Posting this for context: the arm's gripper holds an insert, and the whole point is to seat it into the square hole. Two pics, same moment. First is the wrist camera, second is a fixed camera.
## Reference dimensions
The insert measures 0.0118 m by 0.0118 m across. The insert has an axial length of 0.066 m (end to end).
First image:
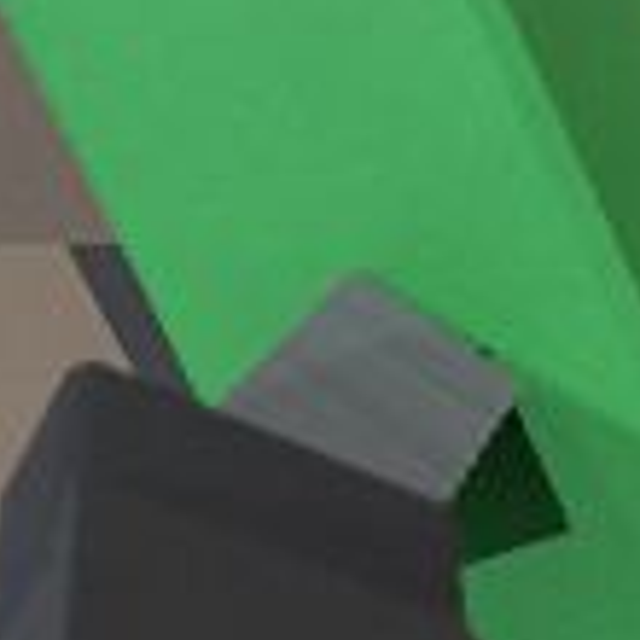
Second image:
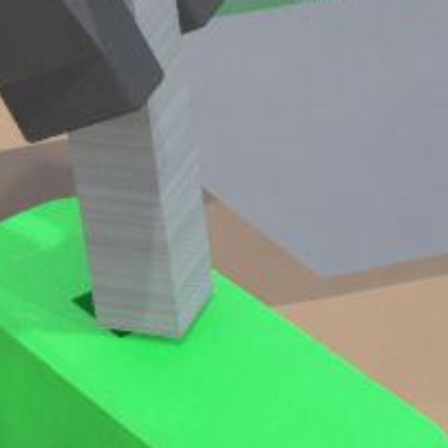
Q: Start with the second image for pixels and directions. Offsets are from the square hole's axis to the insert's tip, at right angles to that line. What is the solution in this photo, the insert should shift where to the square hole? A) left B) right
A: A

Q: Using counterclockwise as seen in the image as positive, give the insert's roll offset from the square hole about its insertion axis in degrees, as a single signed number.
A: 33.5

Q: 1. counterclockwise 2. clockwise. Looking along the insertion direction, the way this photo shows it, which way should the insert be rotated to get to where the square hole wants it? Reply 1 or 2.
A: 2

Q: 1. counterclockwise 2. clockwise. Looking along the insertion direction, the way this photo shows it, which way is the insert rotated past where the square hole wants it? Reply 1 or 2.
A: 1

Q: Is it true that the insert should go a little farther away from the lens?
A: Yes
